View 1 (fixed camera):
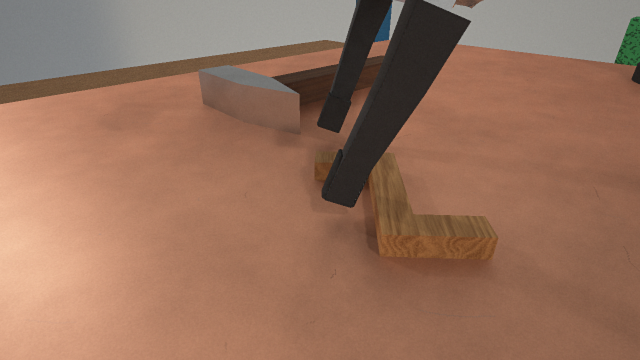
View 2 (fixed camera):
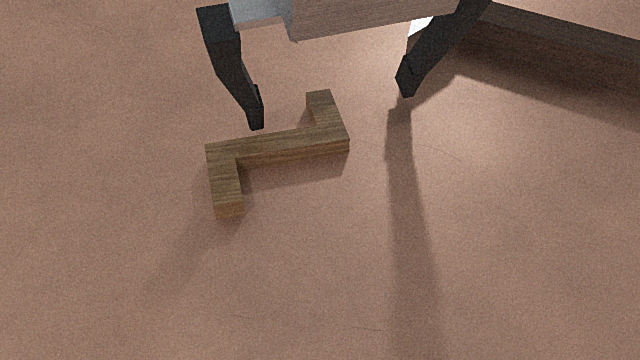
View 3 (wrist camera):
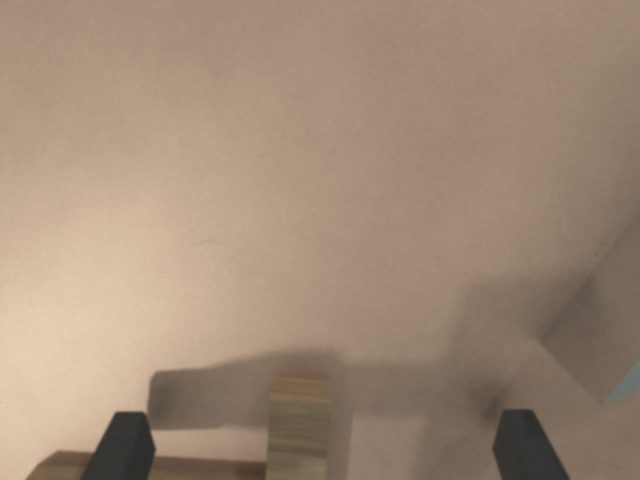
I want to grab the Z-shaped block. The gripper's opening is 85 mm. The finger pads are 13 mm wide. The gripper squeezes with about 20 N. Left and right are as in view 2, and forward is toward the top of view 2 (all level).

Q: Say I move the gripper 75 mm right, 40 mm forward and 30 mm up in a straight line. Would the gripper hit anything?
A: No
